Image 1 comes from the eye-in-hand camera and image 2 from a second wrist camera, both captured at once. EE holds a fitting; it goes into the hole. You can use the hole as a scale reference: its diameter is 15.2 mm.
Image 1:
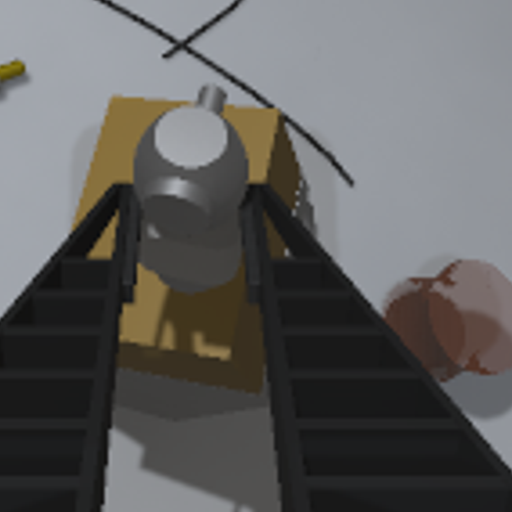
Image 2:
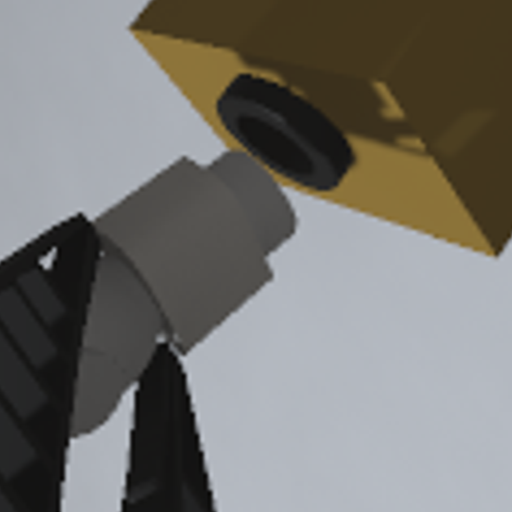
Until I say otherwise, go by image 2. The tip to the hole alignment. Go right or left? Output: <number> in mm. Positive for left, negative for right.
2
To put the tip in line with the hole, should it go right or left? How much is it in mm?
2 mm left
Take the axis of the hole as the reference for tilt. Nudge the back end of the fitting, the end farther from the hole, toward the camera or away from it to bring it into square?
Away from it
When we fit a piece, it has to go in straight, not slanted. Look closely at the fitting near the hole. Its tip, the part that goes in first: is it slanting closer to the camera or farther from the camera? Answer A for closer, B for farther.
B
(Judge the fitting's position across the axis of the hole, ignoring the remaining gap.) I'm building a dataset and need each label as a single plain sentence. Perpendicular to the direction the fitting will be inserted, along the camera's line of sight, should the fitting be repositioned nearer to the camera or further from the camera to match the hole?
It should be repositioned further from the camera.
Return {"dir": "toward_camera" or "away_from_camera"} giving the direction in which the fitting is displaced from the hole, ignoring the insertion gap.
{"dir": "toward_camera"}
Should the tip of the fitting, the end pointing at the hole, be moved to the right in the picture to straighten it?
No
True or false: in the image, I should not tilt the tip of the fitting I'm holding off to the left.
False
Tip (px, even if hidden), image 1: (190, 258)
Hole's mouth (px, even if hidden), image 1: (175, 207)
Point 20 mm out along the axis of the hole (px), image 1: (147, 168)
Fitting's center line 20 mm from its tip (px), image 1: (190, 209)
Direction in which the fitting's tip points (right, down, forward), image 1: [0.00, 0.58, 0.82]
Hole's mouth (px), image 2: (275, 146)
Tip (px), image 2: (262, 190)
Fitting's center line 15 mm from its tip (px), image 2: (178, 256)
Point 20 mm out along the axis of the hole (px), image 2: (201, 247)
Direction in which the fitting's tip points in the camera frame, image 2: [0.76, -0.56, 0.33]
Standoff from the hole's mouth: 12 mm
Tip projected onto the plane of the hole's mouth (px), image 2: (310, 123)
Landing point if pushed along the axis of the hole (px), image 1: (205, 278)
